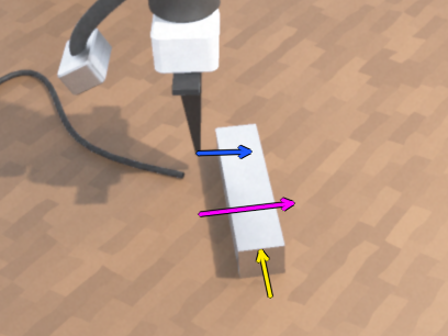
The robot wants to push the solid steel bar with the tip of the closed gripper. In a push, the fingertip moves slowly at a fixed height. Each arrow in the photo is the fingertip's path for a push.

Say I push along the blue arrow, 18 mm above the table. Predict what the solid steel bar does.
It slides, and turns clockwise by about 15° (seen from above).
